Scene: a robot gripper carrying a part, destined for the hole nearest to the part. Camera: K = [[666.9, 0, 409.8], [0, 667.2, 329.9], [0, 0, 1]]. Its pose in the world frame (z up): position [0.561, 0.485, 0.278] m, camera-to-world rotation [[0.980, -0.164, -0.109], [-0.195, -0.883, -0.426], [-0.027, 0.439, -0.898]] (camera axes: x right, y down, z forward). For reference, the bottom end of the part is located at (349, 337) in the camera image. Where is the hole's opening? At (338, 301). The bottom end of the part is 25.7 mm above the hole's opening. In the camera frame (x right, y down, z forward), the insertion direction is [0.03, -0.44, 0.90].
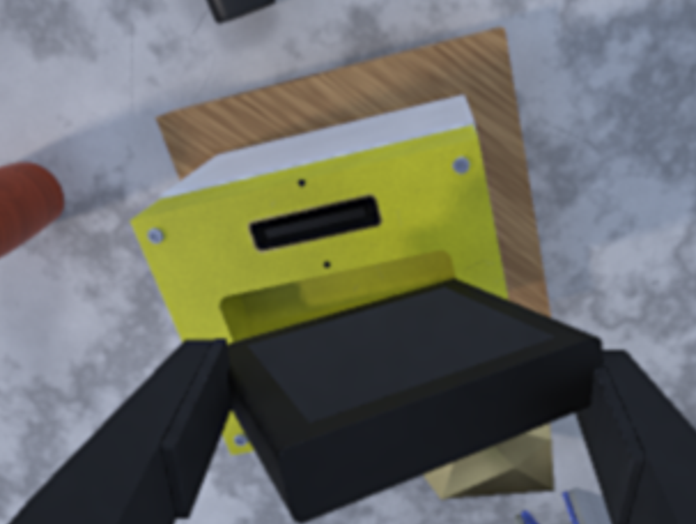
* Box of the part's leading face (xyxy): [210, 276, 465, 405]
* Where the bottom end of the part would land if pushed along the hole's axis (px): (359, 296)

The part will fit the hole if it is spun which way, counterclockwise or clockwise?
counterclockwise

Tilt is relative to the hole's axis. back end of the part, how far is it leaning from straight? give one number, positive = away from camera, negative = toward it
-16°

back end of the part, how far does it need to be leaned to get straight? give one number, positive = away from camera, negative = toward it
+16°

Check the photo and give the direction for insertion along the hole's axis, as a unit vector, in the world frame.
[0.00, 0.00, -1.00]

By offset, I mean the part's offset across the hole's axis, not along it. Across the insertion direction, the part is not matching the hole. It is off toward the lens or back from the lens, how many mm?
Toward the lens, 3 mm.

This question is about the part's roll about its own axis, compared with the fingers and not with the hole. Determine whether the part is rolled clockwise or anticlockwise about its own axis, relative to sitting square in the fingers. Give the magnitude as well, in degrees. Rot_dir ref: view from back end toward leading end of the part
Anticlockwise, 10 degrees

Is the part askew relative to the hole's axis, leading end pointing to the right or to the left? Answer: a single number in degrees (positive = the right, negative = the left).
-24

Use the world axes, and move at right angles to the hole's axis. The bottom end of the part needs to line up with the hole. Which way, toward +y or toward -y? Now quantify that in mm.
0 mm

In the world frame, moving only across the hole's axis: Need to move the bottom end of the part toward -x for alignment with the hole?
Yes
